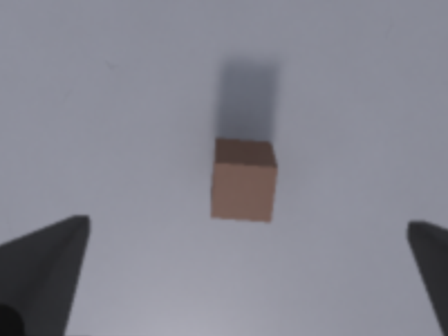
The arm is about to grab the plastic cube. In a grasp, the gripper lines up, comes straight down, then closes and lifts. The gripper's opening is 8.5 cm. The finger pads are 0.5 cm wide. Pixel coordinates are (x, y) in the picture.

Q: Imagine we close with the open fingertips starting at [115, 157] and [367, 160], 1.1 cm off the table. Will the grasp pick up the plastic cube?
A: Yes.
